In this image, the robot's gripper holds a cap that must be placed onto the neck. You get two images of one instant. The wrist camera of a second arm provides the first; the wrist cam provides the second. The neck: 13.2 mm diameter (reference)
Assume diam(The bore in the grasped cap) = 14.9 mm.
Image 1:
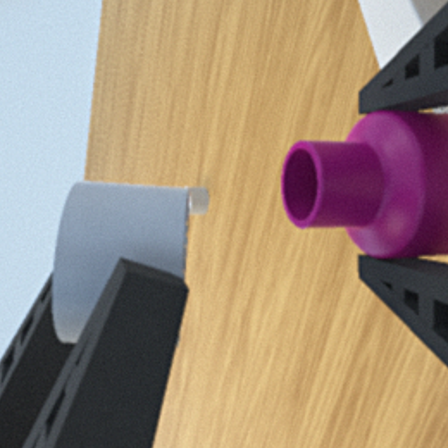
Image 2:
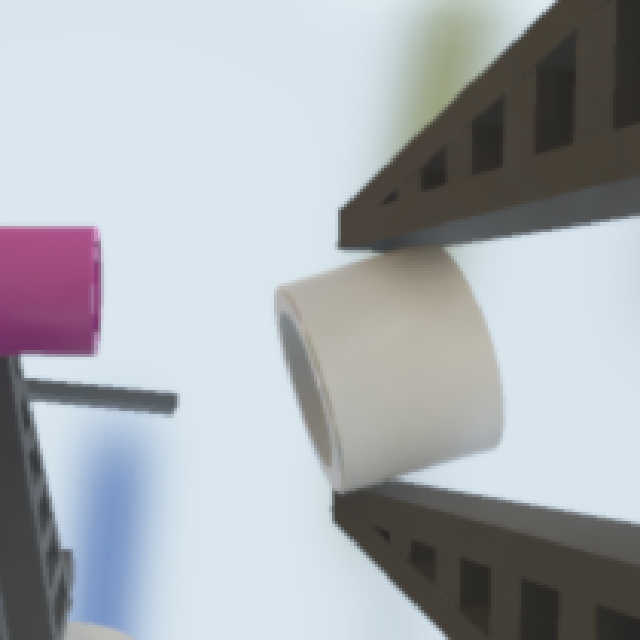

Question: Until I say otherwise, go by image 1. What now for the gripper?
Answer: Swing the cap's rear end 5.0° down in the image and 16.6° toward the camera, pivoting on its leading end. Move the cap 10.8 mm up in the image and 6.6 mm away from the camera. Then push it straight on.
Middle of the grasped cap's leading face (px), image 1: [185, 266]
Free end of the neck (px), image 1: [299, 184]
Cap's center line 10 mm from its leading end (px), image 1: [104, 261]
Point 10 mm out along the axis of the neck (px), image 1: [236, 184]
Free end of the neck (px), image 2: [98, 291]
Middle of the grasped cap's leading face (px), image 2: [305, 389]
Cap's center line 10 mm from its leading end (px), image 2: [413, 358]
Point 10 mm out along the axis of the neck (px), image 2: [197, 292]
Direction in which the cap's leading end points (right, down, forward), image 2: [-0.96, 0.28, 0.08]
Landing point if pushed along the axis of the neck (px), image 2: [90, 386]
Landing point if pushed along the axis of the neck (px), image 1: [324, 260]
